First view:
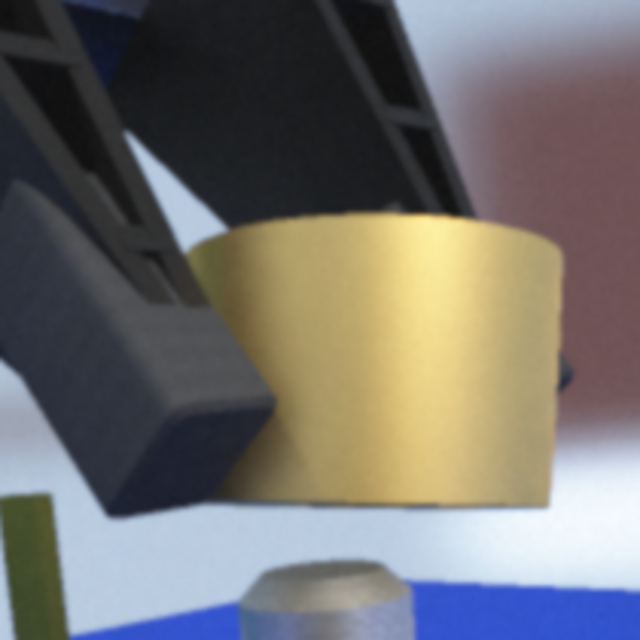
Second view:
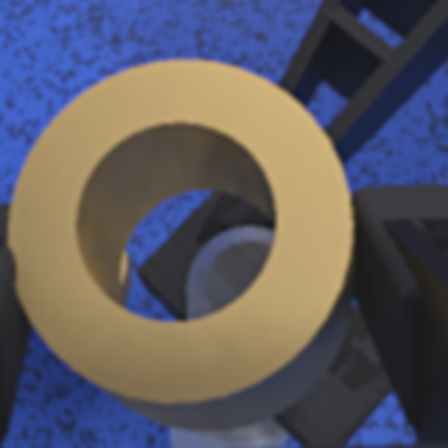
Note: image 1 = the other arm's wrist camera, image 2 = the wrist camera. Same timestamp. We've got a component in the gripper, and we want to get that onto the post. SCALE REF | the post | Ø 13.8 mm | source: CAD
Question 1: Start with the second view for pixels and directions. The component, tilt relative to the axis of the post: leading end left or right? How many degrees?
Right, 8 deg
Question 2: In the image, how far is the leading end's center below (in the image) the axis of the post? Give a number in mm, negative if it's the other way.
-0.4
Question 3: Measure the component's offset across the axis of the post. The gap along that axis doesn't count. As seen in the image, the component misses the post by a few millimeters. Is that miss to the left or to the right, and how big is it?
To the left, 5.0 mm
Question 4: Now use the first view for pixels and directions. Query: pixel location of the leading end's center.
(364, 508)
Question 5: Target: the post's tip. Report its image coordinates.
(322, 569)
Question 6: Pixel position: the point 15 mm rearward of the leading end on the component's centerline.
(369, 317)
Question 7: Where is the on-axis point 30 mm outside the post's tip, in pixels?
(292, 165)
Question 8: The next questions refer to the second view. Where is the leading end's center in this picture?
(204, 273)
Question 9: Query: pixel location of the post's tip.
(253, 287)
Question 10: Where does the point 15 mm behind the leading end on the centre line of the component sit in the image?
(182, 231)
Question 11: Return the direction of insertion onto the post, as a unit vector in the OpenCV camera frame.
[0.07, 0.50, 0.86]
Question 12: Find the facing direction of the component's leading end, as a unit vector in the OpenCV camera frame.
[0.21, 0.49, 0.85]
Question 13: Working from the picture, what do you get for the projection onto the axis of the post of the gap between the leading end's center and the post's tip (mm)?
4.2 mm
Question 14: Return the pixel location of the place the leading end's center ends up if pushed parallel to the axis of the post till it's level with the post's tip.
(204, 283)
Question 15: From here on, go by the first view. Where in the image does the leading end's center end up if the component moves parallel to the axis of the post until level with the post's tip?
(368, 559)
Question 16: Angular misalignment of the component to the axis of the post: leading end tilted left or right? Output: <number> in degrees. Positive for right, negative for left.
-5
